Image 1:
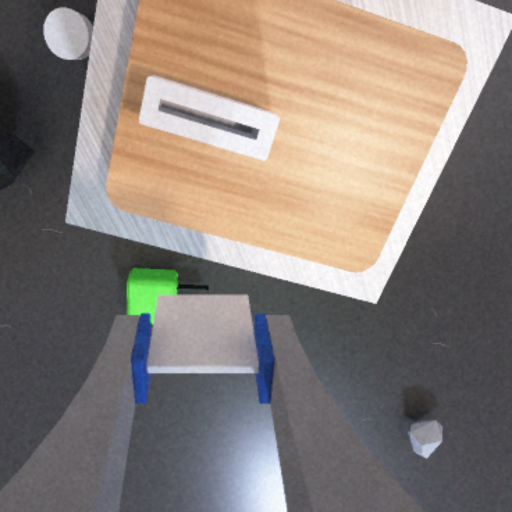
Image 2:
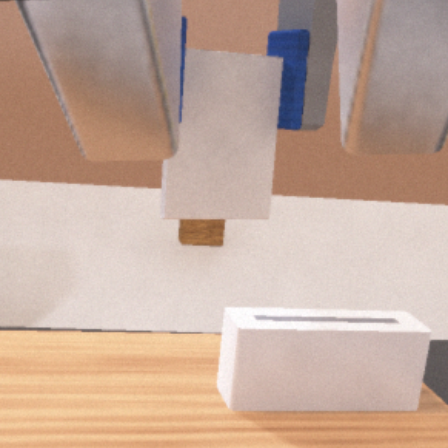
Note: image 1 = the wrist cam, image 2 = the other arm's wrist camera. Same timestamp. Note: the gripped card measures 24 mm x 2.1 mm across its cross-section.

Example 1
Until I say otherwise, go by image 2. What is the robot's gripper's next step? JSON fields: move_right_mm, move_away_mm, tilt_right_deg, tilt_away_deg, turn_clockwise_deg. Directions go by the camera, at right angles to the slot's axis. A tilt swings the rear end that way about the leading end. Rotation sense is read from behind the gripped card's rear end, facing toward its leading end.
{"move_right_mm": 21.9, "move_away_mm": -37.3, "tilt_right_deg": 2, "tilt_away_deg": -4, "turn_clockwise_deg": 16}
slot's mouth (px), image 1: [209, 120]
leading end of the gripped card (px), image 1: [202, 297]
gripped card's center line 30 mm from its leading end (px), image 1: [202, 364]
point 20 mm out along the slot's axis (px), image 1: [211, 129]
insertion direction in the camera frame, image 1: [-0.02, -0.49, 0.87]
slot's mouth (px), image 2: [327, 319]
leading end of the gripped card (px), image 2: [215, 218]
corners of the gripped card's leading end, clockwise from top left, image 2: [159, 218], [264, 217], [269, 219], [164, 219]
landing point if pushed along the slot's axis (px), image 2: [212, 251]
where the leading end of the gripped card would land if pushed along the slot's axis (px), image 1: [202, 287]
